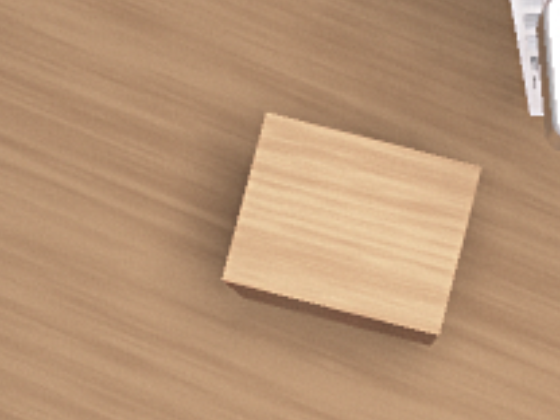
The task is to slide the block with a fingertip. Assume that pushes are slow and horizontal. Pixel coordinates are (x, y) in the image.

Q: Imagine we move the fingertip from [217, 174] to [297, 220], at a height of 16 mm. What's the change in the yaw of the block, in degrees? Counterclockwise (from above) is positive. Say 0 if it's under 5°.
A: 0
